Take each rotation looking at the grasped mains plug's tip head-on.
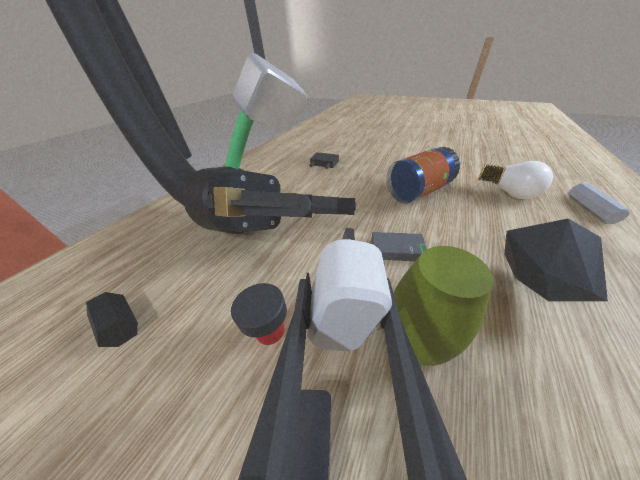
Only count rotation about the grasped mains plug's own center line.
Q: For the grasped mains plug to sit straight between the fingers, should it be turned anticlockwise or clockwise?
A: Clockwise
